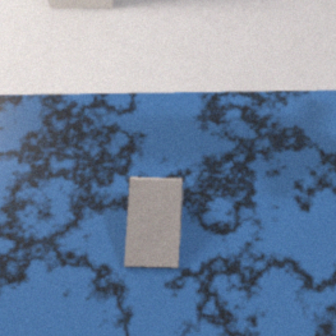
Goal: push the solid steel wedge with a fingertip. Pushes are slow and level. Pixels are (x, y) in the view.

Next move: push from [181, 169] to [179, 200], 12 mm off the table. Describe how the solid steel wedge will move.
It slides, and turns clockwise by about 20° (seen from above).
